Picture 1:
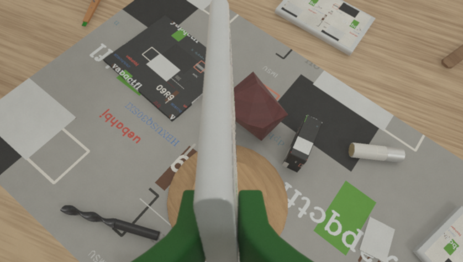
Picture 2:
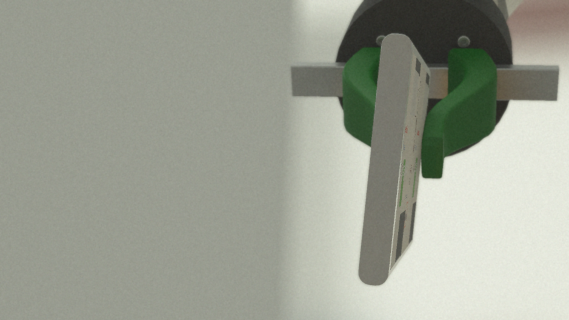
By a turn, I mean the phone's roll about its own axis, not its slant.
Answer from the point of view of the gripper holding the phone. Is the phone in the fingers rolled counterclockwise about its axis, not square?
Yes

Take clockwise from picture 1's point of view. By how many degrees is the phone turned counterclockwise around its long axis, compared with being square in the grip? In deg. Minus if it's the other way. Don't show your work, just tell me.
4

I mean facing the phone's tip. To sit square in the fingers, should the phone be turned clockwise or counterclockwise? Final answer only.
Counterclockwise

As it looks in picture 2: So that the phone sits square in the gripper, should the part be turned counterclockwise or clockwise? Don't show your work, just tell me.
Counterclockwise
